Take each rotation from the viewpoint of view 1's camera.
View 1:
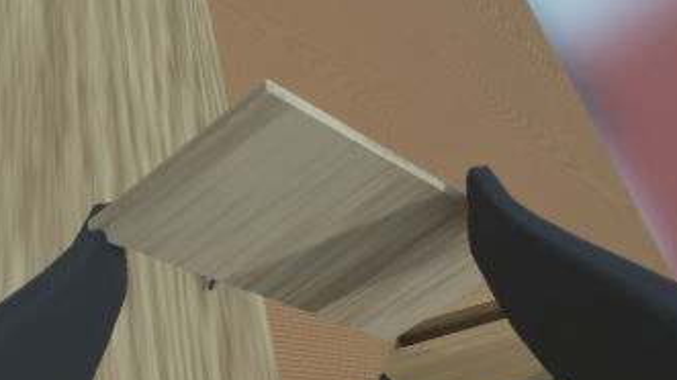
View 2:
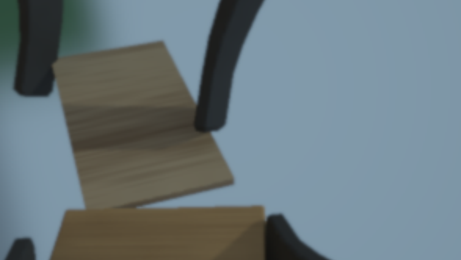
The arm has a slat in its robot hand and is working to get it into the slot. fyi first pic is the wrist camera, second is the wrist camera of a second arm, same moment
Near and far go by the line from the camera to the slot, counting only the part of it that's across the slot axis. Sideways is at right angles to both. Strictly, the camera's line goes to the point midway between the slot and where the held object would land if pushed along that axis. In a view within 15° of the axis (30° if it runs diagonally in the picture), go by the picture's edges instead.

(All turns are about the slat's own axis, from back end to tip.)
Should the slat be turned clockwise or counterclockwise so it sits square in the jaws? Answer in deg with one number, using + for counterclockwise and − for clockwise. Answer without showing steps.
-7
